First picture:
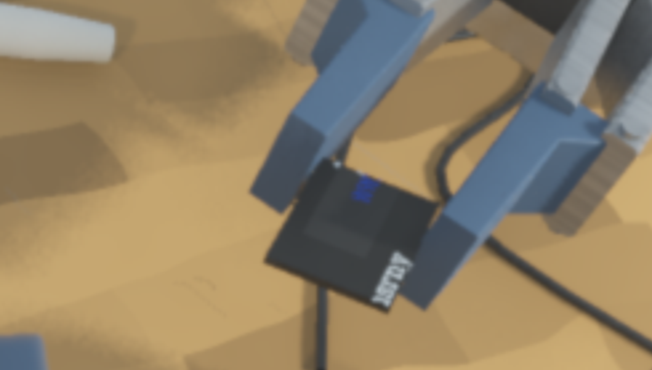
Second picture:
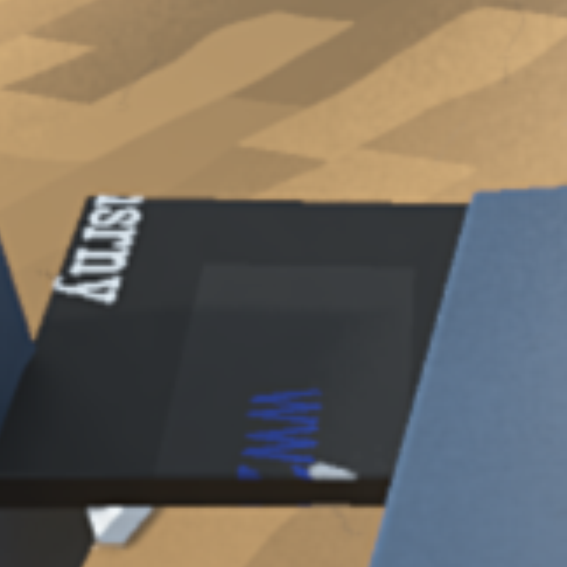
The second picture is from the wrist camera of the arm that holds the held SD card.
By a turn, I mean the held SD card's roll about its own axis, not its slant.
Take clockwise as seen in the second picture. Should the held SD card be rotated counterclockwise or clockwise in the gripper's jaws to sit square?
counterclockwise
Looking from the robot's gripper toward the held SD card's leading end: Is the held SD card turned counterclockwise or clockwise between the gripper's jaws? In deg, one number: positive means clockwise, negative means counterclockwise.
+9
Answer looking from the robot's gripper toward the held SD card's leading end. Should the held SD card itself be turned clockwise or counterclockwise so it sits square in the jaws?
counterclockwise
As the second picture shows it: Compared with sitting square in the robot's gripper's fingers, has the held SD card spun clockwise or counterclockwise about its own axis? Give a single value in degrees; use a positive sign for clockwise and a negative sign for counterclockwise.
+9
